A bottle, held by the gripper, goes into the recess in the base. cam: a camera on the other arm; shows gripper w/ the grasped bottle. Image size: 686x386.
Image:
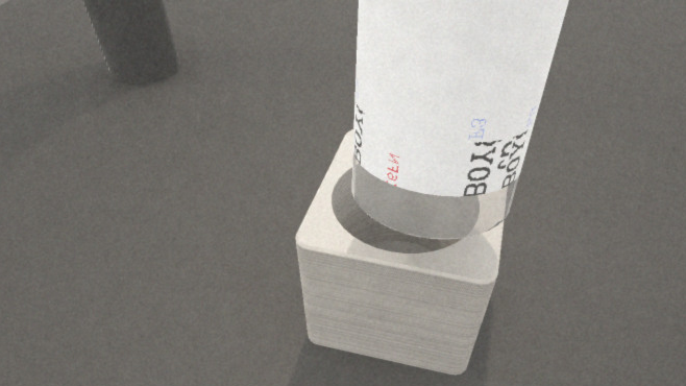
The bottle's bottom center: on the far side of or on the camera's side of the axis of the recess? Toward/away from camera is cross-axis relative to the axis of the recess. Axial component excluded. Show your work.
Bottom at [430, 195], recess at [405, 199]
Gap along the axis ≈ 24.3 mm
Pushed straight in, it lands at [424, 237]
Its miss has a component of 36.2 px towards the camera
Scale that way ≈ 1.48 px/mm
Offset = 36.2 / 1.48 = 24.5 mm
So: Camera's side
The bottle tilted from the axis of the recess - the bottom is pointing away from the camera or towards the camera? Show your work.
If it were straight, the bottle would be seen about 50° from end-on
It's seen about 60° from end-on
Its top leans 60 - 50 = 10° away from the camera, so its bottom points towards the camera
So: Towards
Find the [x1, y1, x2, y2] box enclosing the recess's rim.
[331, 154, 479, 253]
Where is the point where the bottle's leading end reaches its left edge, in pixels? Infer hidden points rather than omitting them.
[357, 186]
